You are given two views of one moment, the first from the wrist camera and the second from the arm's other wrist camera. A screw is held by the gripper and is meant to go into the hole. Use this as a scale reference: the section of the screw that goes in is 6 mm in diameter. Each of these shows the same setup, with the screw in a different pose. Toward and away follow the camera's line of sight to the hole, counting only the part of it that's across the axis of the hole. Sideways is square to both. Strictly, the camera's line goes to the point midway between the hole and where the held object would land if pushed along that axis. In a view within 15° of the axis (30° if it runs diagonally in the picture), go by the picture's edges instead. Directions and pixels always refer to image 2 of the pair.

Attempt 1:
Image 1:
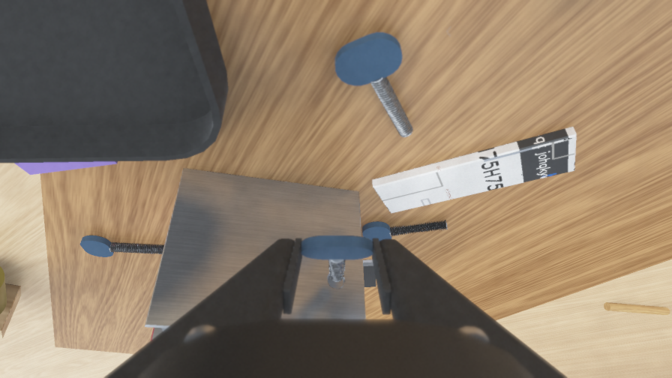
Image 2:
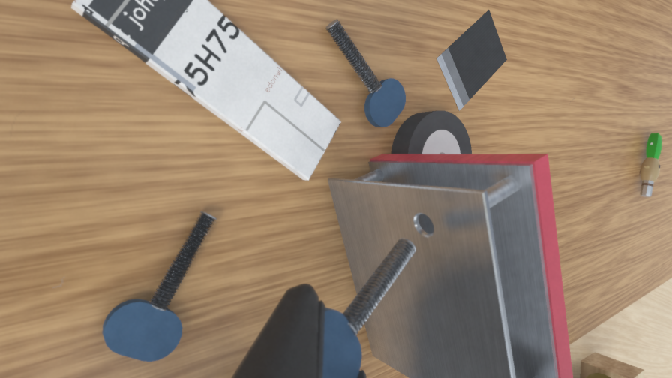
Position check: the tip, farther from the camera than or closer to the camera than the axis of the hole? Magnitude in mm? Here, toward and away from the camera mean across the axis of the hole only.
Closer, 0.3 mm
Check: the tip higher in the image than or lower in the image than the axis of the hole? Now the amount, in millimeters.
Lower, 2.7 mm
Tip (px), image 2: (407, 245)
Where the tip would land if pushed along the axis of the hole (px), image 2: (428, 232)

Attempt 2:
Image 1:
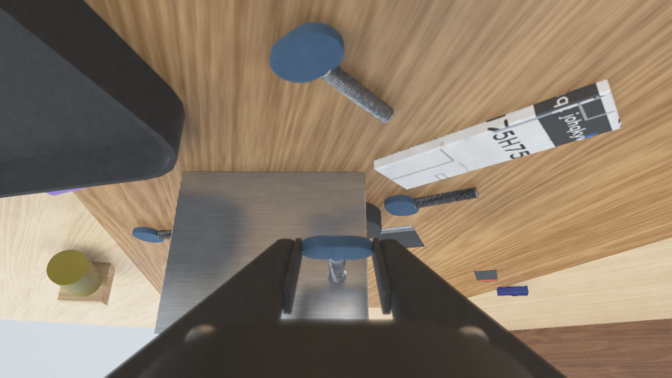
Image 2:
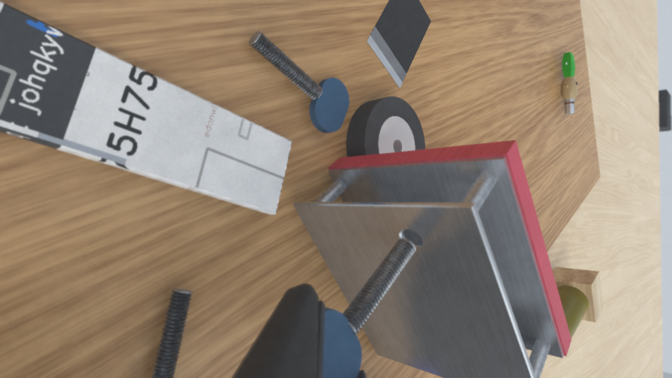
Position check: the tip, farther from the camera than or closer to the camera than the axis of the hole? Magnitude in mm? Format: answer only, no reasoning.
0.0 mm
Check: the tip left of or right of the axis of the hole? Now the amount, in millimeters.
0.0 mm
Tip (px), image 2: (407, 245)
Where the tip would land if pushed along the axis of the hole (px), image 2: (411, 239)

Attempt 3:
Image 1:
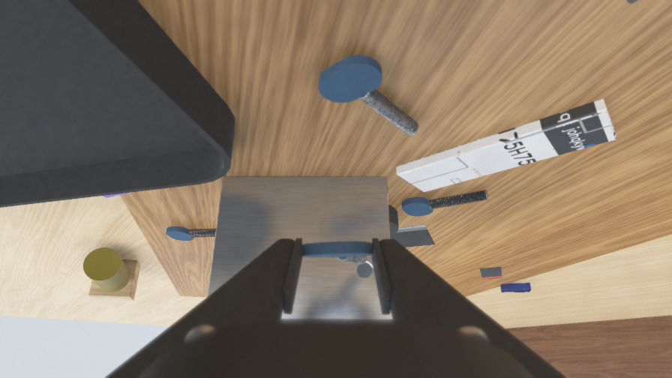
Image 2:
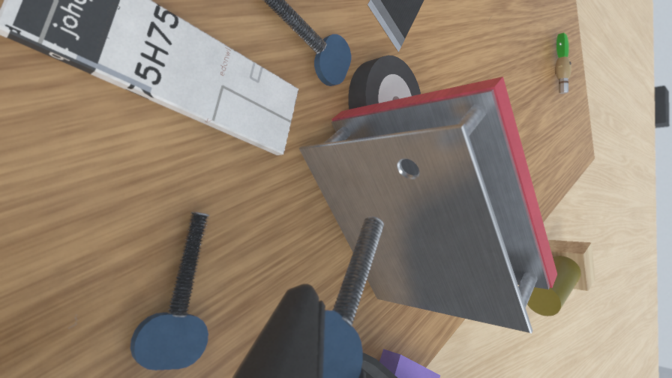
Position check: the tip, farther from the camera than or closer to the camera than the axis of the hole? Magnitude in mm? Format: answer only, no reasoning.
Farther, 1.6 mm
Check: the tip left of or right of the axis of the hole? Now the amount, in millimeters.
Right, 2.8 mm
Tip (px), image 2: (374, 222)
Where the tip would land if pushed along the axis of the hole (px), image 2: (412, 177)
